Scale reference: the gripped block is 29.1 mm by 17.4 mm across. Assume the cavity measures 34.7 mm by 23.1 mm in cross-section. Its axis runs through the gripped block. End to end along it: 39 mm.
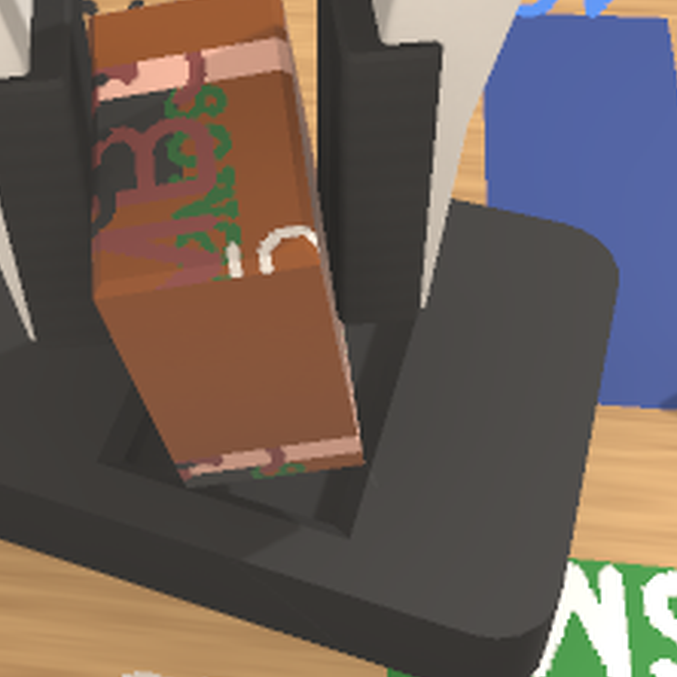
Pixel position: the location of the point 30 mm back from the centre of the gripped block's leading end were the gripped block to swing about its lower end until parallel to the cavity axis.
[251, 151]
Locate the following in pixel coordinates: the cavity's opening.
[277, 346]
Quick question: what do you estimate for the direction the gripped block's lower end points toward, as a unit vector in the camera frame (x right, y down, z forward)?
[0.20, 0.60, 0.77]
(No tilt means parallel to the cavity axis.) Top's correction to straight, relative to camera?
7° away from the camera.
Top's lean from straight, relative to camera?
7° toward the camera.
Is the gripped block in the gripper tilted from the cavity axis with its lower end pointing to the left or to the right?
Right
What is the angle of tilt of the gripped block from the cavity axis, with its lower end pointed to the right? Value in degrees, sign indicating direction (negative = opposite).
7
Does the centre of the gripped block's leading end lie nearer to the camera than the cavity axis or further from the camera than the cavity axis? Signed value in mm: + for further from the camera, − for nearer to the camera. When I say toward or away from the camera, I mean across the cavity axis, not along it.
-5
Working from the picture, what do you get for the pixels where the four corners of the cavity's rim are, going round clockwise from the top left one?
[229, 207], [418, 251], [335, 516], [121, 451]
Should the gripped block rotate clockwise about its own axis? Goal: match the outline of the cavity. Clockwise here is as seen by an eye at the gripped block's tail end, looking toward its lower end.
Yes
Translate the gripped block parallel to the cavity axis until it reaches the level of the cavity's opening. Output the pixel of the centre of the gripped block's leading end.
[263, 382]
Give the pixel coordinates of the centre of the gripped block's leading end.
[261, 346]
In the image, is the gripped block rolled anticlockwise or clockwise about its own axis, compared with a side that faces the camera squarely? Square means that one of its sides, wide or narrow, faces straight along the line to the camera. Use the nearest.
Clockwise
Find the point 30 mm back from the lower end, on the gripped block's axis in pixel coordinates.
[210, 186]
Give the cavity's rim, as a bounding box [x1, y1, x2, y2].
[121, 207, 418, 516]
